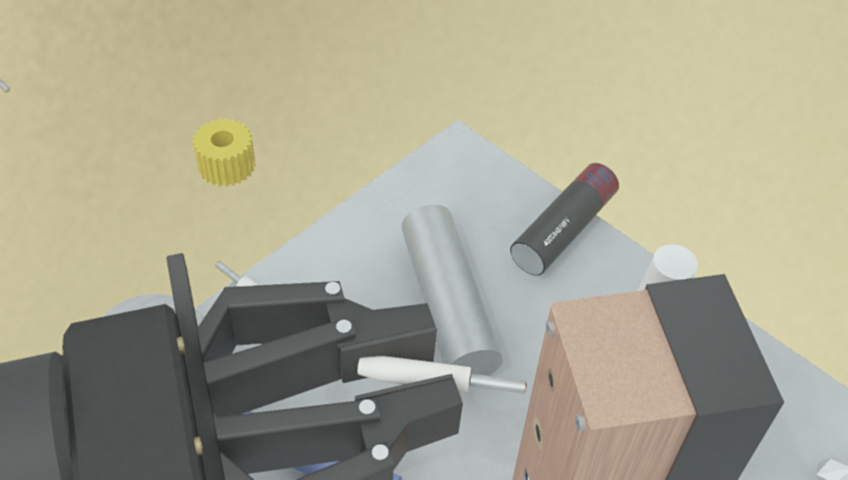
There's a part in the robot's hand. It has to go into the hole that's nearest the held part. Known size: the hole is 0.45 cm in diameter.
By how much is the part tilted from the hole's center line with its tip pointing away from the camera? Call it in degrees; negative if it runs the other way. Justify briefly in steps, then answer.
If it were straight, the part would be seen about 77° from end-on
It's seen about 88° from end-on
Its tail end leans 88 - 77 = 11° away from the camera, so its tip points towards the camera
=> -11
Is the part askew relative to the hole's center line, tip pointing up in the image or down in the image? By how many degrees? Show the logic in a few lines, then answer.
Tip at [526, 387]
50 mm back along its center line: [368, 367]
If it were straight, that would be at [367, 410]
The difference has a component of 43.6 px up in the image
At about 3.26 px/mm, that's 43.6 / 3.26 = 13.4 mm
Its tail end leans asin(13.4 / 50) = 16° that way, so its tip points down in the image
=> Down, 16°
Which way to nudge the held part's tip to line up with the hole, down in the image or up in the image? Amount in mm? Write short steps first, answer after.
Tip at [526, 387], hole at [551, 380]
Gap along the axis ≈ 7.7 mm
Pushed straight in, it lands at [550, 383]
Its miss has a component of 3.7 px down in the image
Scale that way ≈ 3.25 px/mm
Offset = 3.7 / 3.25 = 1.1 mm
=> Up, 1.1 mm
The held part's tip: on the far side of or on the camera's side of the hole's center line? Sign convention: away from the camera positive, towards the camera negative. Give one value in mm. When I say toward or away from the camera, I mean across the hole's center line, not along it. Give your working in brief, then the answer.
Tip at [526, 387], hole at [551, 380]
Gap along the axis ≈ 7.7 mm
Pushed straight in, it lands at [550, 383]
Its miss has a component of 1.5 px away from the camera
Scale that way ≈ 0.78 px/mm
Offset = 1.5 / 0.78 = 1.9 mm
=> 1.9
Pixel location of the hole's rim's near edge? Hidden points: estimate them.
[552, 379]
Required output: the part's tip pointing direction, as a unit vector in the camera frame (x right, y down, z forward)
[0.99, 0.12, -0.08]
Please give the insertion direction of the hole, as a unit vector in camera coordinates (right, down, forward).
[0.98, -0.12, 0.14]
